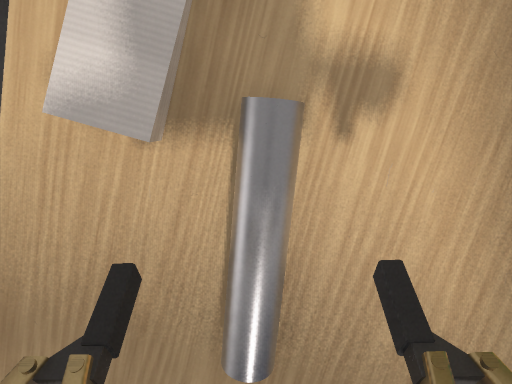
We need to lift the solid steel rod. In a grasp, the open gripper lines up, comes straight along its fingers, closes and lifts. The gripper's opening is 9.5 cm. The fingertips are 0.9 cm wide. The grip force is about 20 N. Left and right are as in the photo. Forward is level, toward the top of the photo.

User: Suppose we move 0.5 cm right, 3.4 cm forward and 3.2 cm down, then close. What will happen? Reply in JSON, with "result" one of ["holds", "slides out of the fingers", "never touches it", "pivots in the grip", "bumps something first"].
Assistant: {"result": "slides out of the fingers"}
